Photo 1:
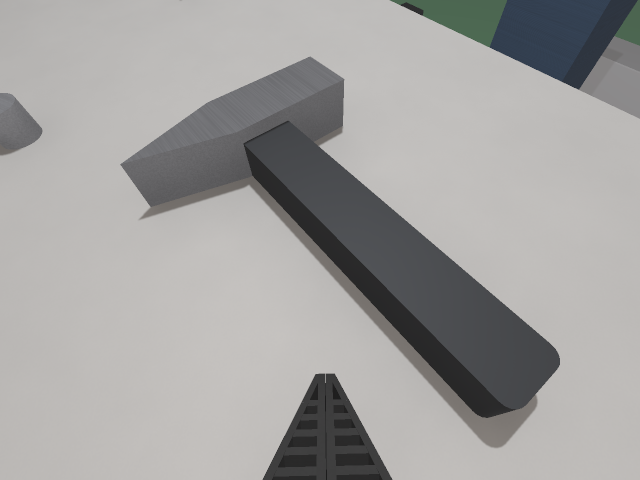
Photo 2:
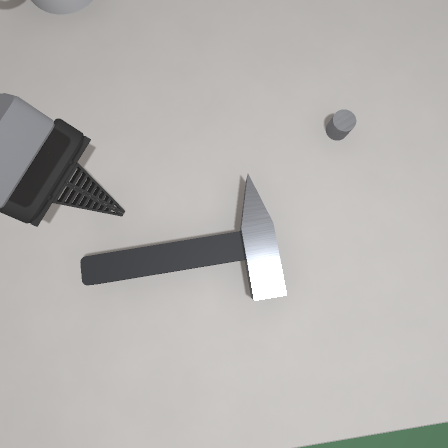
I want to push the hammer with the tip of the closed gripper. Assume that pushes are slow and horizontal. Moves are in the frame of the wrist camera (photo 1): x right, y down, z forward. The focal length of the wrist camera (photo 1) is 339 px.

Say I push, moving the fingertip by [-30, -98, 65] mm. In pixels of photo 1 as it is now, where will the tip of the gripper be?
[266, 147]

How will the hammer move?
It slides, and turns counterclockwise by about 15° (seen from above).

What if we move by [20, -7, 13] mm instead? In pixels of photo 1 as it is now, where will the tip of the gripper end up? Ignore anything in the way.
[378, 349]

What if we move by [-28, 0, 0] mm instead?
[241, 384]

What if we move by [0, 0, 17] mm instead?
[324, 365]

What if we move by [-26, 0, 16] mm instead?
[256, 366]
